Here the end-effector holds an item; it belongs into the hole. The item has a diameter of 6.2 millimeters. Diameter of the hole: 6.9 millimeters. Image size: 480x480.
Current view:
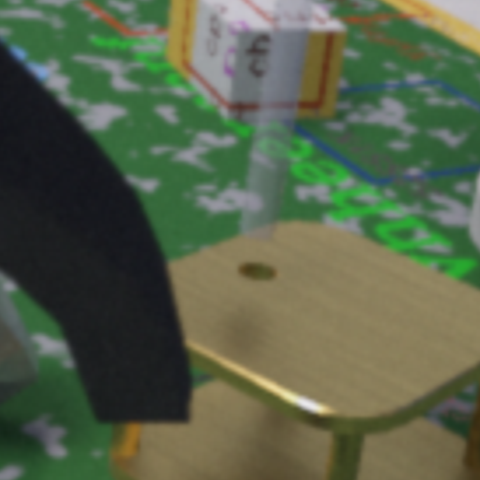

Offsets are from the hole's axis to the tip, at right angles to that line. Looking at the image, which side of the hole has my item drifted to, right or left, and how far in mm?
Left, 1 mm
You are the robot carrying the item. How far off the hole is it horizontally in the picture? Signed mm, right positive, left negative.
-1 mm
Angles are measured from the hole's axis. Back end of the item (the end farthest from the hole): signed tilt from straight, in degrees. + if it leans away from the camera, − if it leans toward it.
16°
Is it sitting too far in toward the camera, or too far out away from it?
Too far in toward the camera
